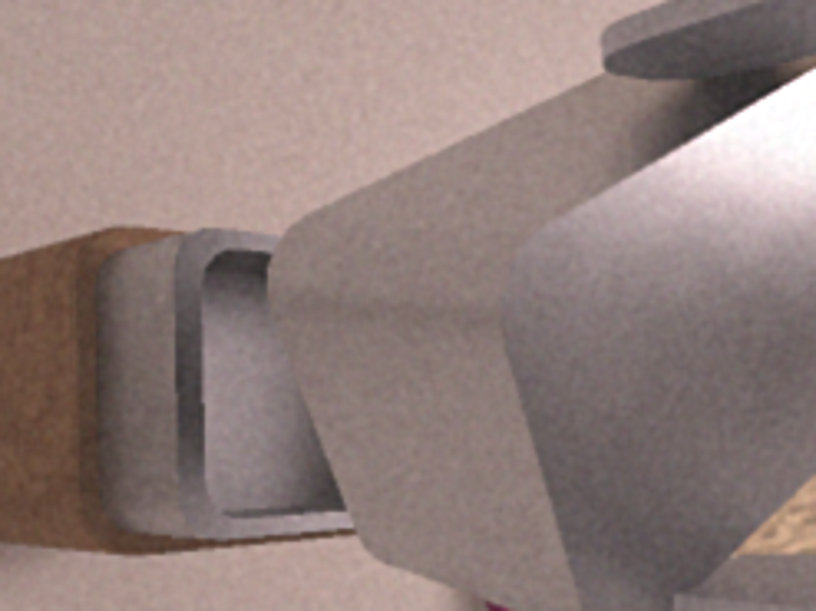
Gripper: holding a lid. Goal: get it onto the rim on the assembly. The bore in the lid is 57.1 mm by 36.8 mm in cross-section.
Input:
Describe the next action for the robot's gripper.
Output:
Tilt the lid's back end 10 degrees toward the top of the picture, pivoting on its leading end. Twist it 28 degrees clockwise, as seen from its back end. Move the lid 8.1 mm toward the bottom of the picture and 1.0 mm to the near side. Then slide it straight on.

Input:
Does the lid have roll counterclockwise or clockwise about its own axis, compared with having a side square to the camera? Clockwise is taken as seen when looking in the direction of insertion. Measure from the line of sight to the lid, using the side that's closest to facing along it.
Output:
counterclockwise

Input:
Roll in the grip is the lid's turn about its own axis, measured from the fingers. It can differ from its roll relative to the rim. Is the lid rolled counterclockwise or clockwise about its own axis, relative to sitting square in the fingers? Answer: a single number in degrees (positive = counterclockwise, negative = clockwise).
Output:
23
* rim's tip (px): [380, 386]
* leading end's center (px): [521, 302]
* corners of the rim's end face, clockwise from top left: [172, 222], [532, 266], [538, 510], [179, 543]
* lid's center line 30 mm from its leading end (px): [740, 326]
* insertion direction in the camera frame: [-0.74, 0.03, 0.67]
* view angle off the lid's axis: 44 degrees
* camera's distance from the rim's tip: 15.3 cm
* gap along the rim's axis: 25.6 mm
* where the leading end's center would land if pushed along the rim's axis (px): [379, 321]
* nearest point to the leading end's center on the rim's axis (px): [522, 375]
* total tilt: 10 degrees
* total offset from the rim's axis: 8.2 mm
